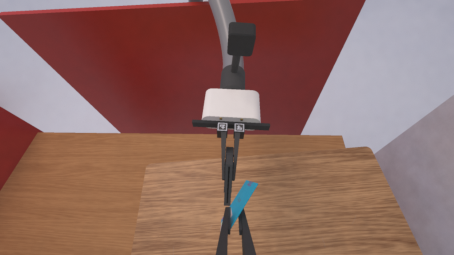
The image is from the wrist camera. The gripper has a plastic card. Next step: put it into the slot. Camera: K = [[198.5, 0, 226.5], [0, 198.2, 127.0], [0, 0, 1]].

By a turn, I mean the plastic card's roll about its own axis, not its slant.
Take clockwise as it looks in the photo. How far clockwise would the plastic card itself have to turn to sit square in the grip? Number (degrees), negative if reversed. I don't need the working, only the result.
-31
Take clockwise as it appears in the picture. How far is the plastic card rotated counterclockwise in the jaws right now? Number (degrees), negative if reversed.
-31
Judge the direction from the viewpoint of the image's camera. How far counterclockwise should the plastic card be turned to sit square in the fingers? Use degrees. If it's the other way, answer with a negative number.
+31
